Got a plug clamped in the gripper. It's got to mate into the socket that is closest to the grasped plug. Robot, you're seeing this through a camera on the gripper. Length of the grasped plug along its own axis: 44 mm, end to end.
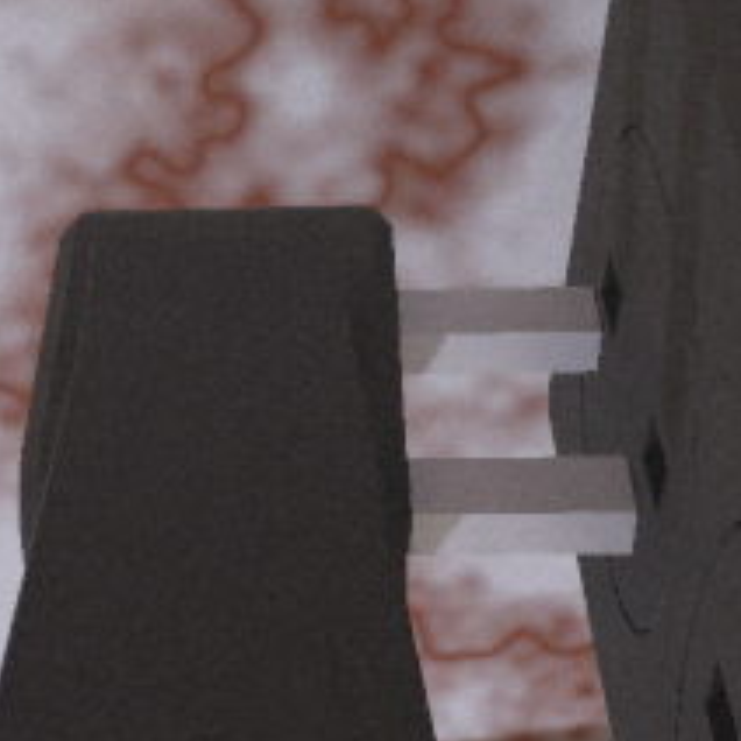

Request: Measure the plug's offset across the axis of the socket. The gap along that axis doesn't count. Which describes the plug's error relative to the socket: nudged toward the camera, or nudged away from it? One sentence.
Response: It's nudged toward the camera.
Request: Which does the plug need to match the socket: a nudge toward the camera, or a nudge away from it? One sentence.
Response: It needs a nudge away from the camera.
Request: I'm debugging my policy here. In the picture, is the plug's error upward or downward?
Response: Downward
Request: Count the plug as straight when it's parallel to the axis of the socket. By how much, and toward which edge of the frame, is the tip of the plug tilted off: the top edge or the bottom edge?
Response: 2° toward the top edge
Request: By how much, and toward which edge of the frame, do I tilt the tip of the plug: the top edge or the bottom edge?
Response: 2° toward the bottom edge
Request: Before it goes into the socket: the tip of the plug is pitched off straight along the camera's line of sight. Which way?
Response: Toward the lens
